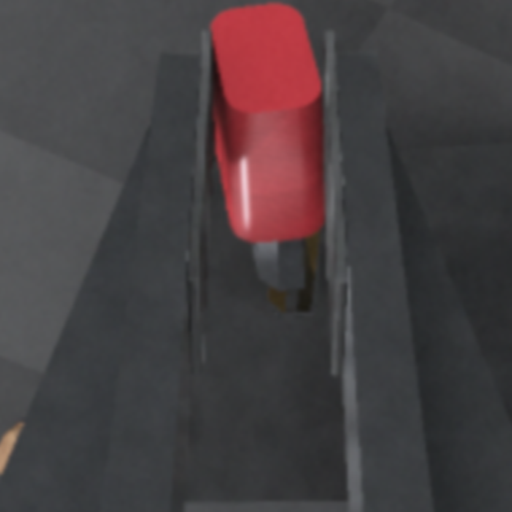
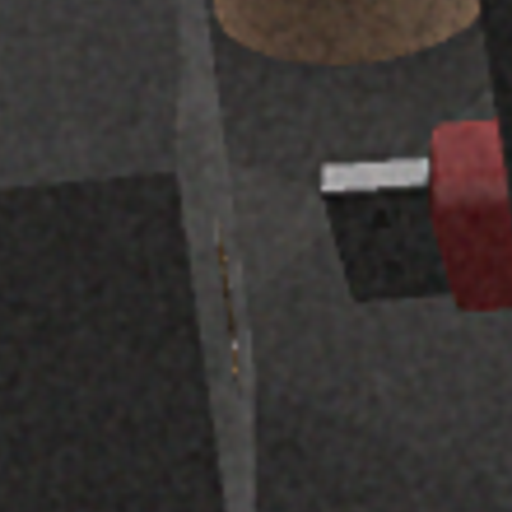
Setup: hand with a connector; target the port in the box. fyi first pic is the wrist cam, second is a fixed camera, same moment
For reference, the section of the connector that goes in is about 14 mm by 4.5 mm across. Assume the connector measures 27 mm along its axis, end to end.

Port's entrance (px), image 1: (294, 265)
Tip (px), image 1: (272, 242)
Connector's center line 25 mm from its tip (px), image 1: (265, 73)
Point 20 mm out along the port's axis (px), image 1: (263, 135)
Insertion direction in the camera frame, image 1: [0.20, 0.79, 0.58]
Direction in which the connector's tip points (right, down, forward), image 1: [0.05, 0.75, 0.66]
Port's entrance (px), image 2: (227, 299)
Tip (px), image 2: (338, 227)
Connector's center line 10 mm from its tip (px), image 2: (458, 218)
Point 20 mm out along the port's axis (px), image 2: (470, 274)
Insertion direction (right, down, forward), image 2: [-0.99, 0.10, -0.13]
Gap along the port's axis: 10 mm
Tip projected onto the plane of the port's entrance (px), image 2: (219, 238)
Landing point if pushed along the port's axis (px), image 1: (287, 303)

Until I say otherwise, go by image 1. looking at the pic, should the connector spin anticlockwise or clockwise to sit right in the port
clockwise

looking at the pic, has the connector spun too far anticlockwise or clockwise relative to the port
anticlockwise

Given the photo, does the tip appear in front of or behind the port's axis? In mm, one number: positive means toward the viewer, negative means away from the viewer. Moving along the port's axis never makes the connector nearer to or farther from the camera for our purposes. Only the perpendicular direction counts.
6

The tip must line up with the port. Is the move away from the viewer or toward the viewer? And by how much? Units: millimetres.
Away, 6 mm

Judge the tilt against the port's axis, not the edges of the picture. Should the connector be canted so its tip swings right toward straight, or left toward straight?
Right

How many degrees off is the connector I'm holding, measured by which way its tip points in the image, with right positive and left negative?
-8°

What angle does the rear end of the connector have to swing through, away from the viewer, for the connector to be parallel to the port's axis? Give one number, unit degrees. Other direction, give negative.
6
